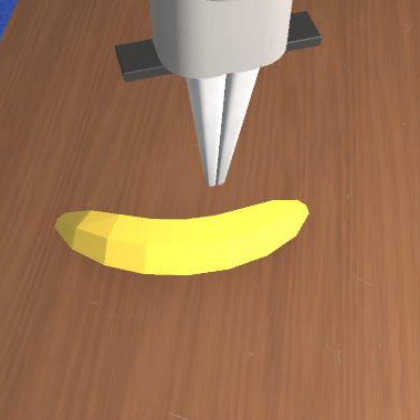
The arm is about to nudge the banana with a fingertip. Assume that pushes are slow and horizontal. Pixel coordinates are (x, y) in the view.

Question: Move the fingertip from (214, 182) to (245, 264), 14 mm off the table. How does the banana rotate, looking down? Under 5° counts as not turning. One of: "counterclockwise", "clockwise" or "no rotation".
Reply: clockwise
